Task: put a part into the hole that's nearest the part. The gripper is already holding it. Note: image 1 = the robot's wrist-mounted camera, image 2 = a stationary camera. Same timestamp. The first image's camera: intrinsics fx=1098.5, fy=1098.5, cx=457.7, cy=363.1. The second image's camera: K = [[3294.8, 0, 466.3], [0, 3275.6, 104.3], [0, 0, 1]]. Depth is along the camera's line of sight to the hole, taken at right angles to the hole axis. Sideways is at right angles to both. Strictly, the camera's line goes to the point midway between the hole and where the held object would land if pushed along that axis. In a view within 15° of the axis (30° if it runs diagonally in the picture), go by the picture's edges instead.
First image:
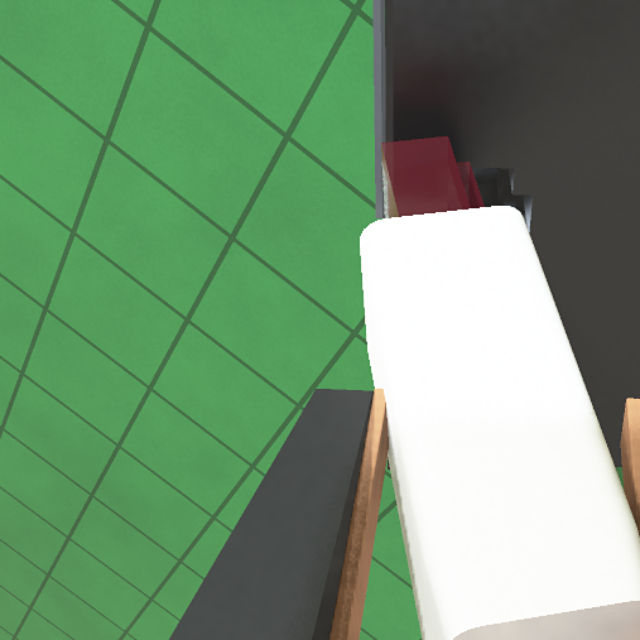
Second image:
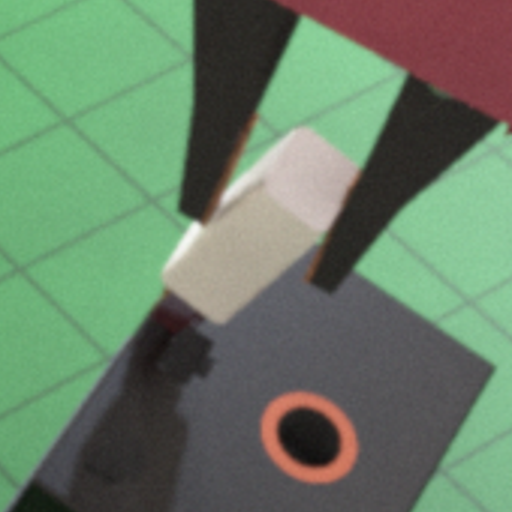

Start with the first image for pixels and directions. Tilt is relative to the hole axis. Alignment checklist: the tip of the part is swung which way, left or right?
left
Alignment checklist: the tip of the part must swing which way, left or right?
right
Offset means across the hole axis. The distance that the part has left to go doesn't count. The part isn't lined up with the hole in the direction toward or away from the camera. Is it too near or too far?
Too near
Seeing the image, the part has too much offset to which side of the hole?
The left
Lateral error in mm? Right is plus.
-6.4 mm
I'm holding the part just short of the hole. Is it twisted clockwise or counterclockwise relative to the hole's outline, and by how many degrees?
Counterclockwise, 2 degrees.
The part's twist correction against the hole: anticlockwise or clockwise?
The twist correction is clockwise.
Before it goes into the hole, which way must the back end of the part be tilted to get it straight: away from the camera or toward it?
The back end must be tilted 4° toward the camera.
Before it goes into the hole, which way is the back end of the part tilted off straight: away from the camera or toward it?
The back end is tilted 4° away from the camera.
